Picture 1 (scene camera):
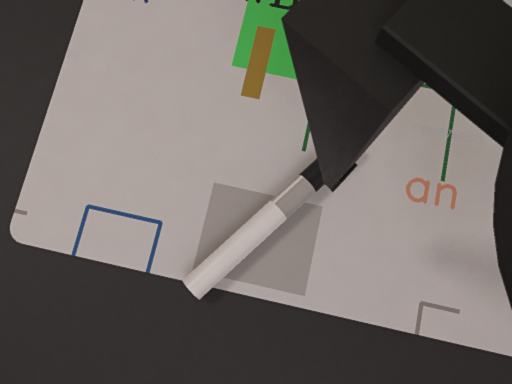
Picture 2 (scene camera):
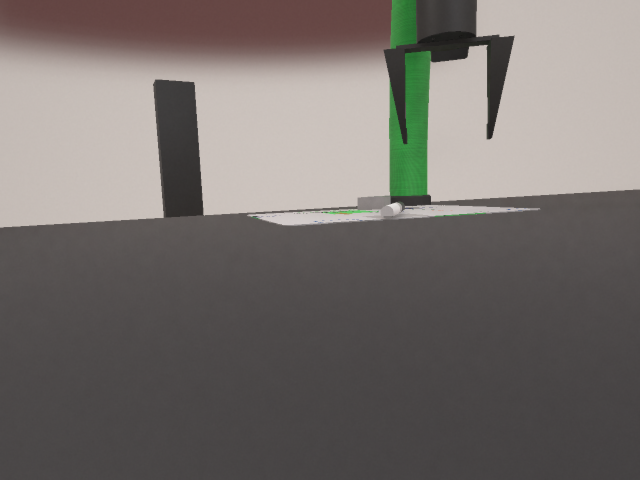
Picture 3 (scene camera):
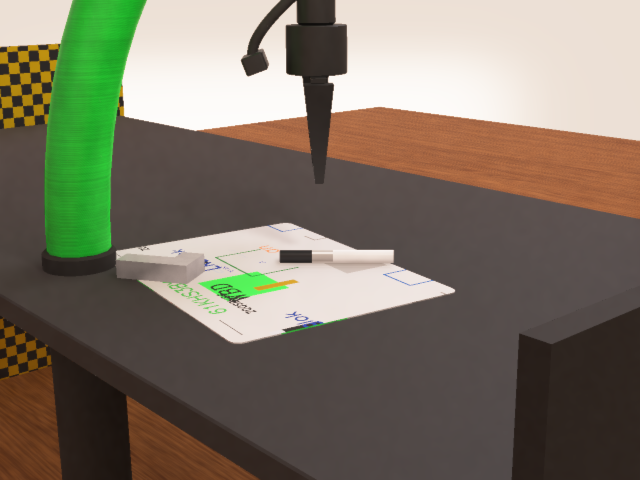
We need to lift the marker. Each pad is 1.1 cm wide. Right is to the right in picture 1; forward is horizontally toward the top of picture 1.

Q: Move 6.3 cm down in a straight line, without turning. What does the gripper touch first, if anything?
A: Nothing
